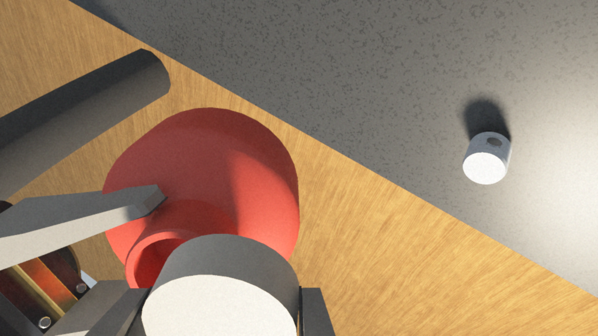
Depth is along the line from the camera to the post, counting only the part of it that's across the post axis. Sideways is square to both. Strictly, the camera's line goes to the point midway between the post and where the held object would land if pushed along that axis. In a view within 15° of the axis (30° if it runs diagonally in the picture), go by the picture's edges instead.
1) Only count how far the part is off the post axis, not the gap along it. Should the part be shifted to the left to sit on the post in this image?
Yes
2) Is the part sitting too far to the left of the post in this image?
No
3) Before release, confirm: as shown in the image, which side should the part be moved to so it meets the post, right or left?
Left
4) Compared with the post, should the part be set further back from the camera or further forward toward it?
Further back
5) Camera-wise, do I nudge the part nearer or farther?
farther
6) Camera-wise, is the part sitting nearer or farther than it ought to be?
nearer
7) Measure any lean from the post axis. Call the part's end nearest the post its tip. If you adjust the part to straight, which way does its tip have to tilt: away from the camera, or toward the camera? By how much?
Away from the camera, 9 degrees
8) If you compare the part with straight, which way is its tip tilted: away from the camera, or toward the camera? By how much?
Toward the camera, 9 degrees
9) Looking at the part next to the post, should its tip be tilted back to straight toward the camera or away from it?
Its tip should be tilted back away from the camera.
